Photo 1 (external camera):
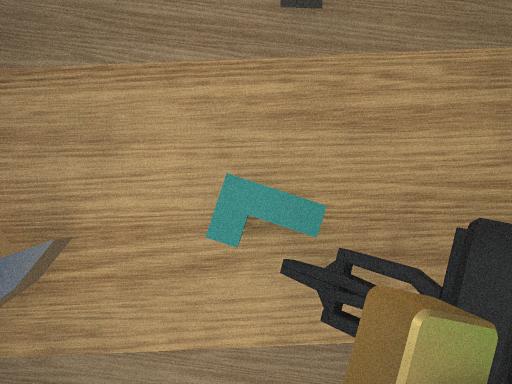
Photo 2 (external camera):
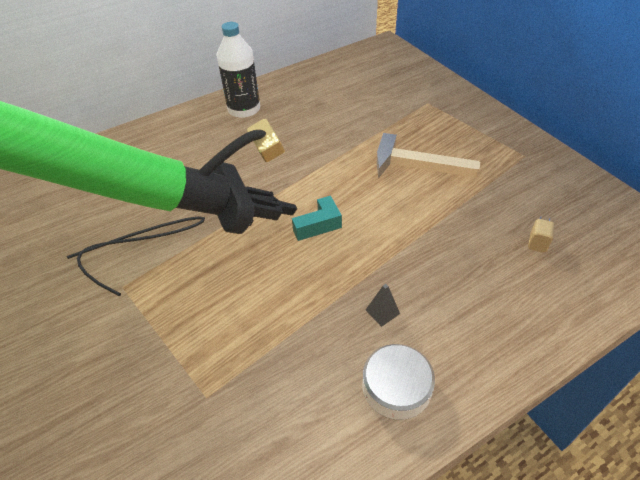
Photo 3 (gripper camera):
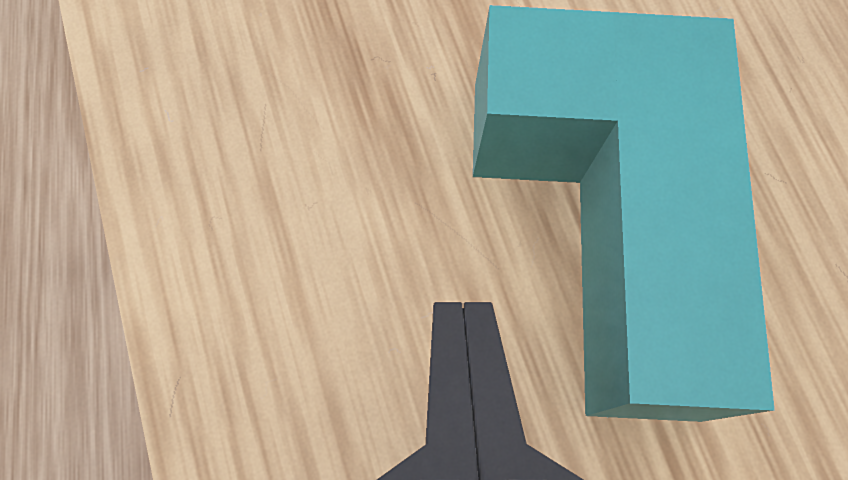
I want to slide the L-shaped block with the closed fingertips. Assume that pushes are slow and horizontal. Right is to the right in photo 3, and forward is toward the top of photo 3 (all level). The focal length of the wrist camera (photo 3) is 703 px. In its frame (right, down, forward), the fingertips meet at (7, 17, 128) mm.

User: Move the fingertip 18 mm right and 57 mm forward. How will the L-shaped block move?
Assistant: It slides, and turns clockwise by about 20° (seen from above).

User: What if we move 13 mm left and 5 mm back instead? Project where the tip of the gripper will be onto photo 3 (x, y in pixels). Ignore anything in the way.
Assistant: (391, 363)

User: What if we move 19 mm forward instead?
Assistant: (459, 235)

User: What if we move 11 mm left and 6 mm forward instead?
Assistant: (403, 302)

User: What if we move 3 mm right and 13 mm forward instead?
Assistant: (477, 266)

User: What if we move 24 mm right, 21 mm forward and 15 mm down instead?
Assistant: (566, 249)
